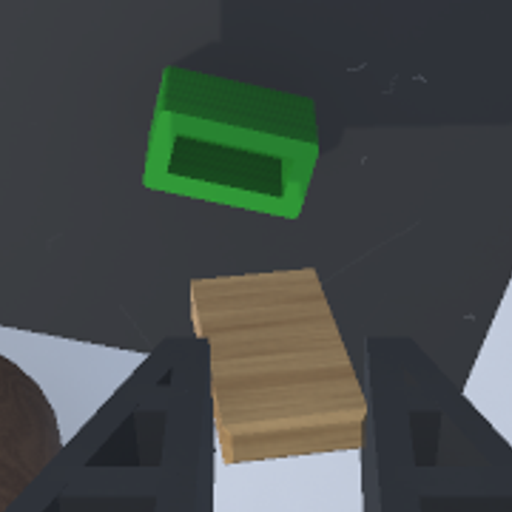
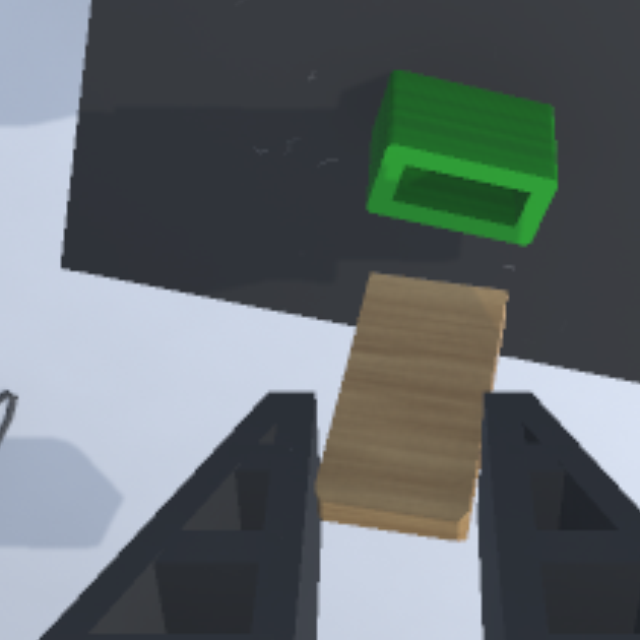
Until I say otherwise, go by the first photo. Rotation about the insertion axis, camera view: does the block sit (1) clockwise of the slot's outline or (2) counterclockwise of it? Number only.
2

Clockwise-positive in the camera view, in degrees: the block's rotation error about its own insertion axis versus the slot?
-15°

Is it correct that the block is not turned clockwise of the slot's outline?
Yes

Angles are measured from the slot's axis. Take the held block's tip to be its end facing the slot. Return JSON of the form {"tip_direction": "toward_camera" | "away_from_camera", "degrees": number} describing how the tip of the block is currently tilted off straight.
{"tip_direction": "away_from_camera", "degrees": 2}

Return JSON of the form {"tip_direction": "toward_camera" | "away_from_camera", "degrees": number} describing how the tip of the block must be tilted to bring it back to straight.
{"tip_direction": "toward_camera", "degrees": 2}

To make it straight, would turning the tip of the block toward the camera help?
Yes

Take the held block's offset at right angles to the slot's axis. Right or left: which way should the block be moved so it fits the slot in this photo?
left

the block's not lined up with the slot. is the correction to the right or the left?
to the left

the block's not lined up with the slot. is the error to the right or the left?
to the right

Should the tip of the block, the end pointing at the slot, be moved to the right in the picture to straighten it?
Yes

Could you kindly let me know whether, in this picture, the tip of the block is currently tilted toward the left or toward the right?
The tip is tilted toward the left.

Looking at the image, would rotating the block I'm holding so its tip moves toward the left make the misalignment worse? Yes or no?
Yes

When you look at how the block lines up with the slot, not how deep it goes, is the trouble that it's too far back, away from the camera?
Yes

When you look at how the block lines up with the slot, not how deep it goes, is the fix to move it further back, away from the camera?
No
